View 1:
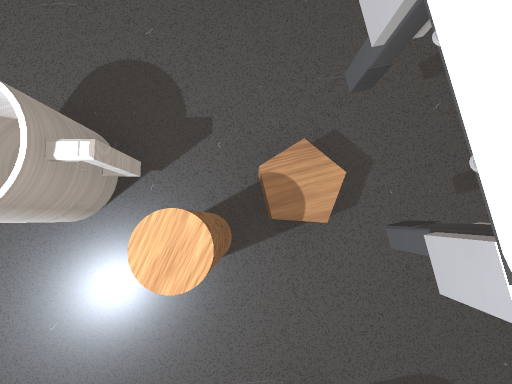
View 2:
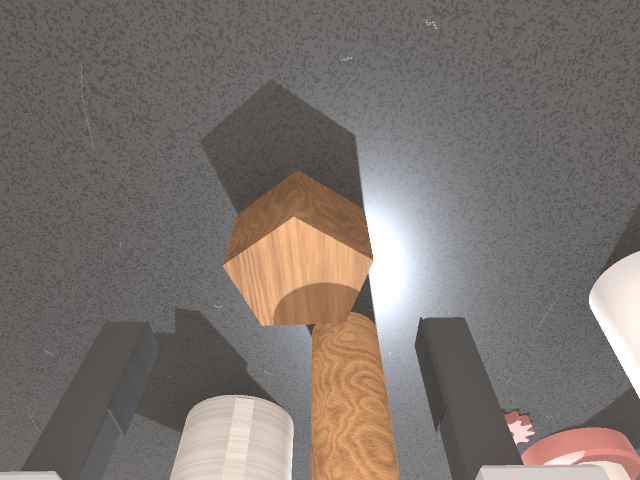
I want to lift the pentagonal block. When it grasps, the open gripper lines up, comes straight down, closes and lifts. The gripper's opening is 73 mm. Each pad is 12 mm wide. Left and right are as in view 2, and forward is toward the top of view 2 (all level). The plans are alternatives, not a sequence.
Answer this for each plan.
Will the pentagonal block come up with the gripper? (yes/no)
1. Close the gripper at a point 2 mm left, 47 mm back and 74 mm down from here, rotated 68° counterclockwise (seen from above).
no
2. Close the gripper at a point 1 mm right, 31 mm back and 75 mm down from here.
yes
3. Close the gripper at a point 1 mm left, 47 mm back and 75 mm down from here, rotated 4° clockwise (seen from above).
yes
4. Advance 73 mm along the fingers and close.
no
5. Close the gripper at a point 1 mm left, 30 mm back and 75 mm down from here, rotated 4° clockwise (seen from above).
yes
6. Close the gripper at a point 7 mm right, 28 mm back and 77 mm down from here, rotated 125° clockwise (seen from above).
no
